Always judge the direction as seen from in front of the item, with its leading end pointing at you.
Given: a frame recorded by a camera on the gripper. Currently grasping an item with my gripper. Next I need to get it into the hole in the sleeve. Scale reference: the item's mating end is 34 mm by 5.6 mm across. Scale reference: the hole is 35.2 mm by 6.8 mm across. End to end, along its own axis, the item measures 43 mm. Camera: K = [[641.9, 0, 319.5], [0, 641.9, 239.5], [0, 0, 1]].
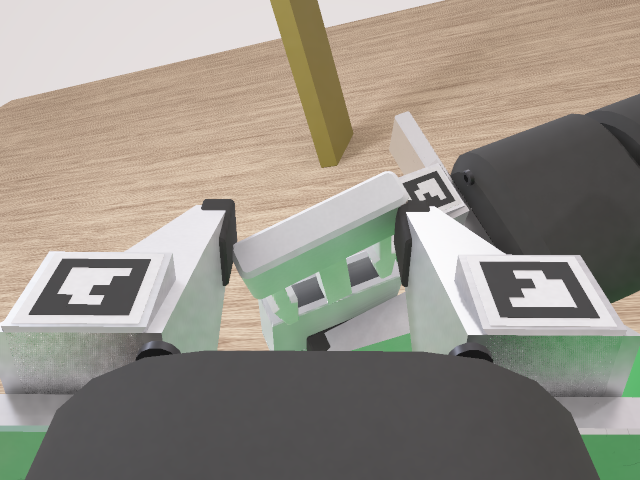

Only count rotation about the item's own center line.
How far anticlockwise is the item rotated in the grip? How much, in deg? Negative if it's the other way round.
-26
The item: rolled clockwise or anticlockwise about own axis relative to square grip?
Clockwise
